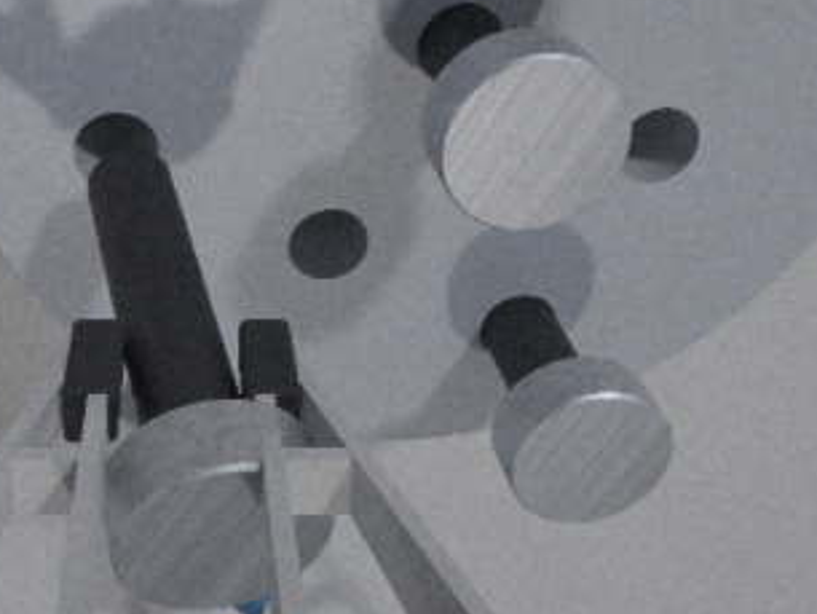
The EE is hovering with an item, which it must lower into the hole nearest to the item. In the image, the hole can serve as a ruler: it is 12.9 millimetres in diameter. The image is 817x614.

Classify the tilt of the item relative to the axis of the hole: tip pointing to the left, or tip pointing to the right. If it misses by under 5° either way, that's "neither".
Left
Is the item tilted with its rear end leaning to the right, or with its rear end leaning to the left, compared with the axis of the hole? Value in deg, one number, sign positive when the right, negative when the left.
6
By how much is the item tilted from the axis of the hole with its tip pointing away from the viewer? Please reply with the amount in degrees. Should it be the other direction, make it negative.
-10
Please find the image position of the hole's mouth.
(116, 151)
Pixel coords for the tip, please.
(129, 184)
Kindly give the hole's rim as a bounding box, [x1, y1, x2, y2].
[73, 112, 159, 189]
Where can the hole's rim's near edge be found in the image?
(113, 112)
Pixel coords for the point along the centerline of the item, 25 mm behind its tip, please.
(161, 302)
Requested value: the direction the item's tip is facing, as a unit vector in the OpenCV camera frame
[-0.19, -0.62, 0.76]
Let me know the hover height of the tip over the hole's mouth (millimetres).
10
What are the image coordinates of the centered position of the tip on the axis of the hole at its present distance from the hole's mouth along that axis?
(118, 184)
